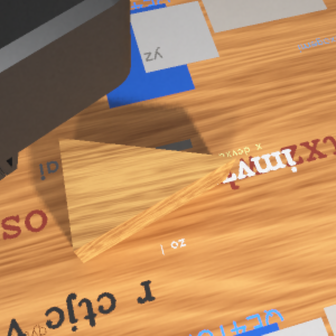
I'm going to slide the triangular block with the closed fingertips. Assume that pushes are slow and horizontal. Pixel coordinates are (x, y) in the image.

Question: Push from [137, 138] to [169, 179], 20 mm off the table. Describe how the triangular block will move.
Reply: It slides, and turns clockwise by about 30° (seen from above).
